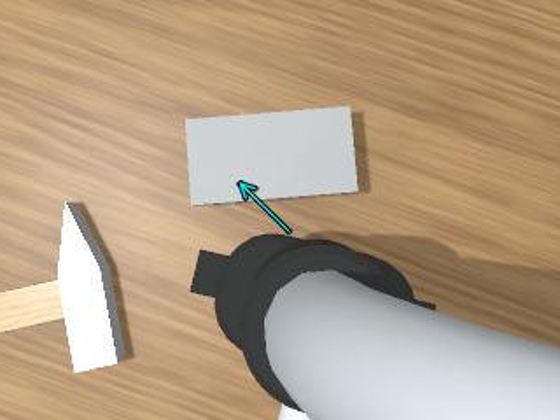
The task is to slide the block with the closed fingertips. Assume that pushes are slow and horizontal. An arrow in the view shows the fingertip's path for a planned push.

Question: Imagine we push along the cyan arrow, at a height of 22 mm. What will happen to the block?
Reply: It slides, and turns clockwise by about 20° (seen from above).
